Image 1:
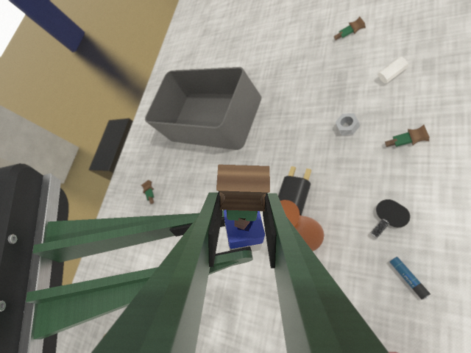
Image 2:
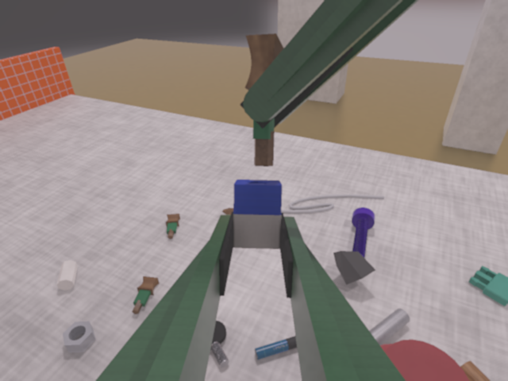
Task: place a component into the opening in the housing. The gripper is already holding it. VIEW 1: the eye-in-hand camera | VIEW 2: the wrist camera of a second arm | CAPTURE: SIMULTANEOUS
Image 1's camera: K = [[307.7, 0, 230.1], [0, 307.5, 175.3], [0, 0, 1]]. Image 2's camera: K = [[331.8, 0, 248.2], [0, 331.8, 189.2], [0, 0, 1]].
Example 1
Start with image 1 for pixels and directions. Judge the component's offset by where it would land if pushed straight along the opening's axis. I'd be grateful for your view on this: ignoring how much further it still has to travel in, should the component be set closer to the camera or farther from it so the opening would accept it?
farther
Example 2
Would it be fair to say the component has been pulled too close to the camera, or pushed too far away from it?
pulled
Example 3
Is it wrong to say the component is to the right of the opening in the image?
Yes
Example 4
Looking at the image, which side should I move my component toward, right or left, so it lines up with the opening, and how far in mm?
Right, 1 mm
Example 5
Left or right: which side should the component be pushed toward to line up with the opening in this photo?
right
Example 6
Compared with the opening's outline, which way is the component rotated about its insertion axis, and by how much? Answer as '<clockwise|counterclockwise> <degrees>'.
clockwise 12.3
